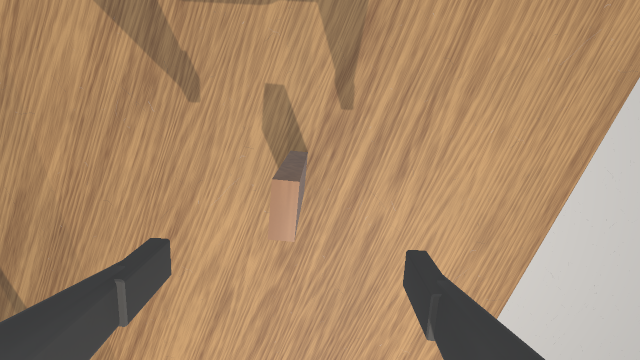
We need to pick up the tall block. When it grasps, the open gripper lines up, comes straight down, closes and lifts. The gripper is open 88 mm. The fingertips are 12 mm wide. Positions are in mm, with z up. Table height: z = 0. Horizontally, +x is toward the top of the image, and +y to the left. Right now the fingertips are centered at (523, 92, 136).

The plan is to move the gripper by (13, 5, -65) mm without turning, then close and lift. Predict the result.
It's held firmly, and lifts cleanly.

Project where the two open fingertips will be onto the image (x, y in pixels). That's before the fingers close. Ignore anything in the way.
(209, 185) and (370, 192)

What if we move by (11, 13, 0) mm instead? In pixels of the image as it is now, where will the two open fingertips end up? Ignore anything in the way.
(133, 229) and (370, 240)

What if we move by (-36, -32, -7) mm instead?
(262, 330) and (473, 340)

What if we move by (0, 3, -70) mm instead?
(217, 204) and (371, 212)

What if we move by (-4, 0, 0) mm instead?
(172, 267) and (403, 278)
